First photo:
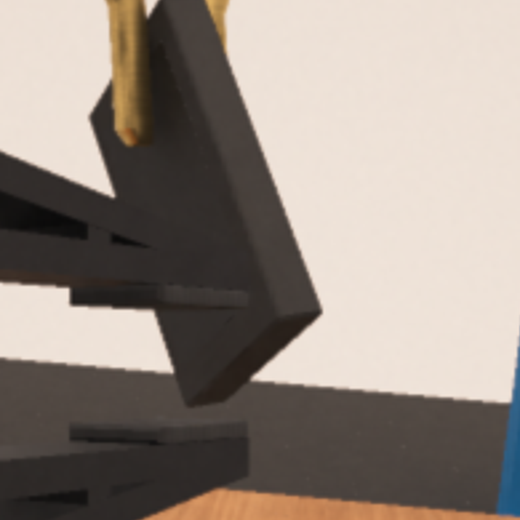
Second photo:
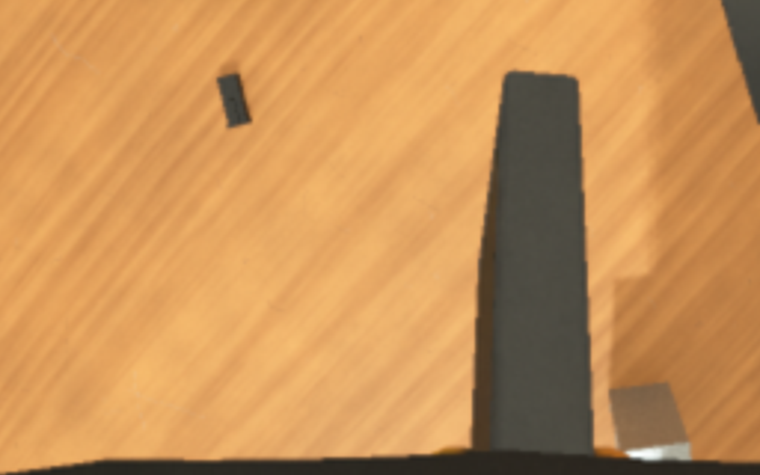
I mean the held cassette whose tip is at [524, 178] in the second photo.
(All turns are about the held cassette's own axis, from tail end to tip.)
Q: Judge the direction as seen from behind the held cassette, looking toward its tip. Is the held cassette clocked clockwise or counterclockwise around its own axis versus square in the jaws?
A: clockwise

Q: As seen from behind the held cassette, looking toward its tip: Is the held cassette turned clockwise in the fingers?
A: yes

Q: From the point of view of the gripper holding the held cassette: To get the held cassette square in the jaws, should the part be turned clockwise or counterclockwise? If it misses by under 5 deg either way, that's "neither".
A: counterclockwise

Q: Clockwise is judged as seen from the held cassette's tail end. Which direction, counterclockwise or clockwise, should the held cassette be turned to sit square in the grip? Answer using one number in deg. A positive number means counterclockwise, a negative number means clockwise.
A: 6.9
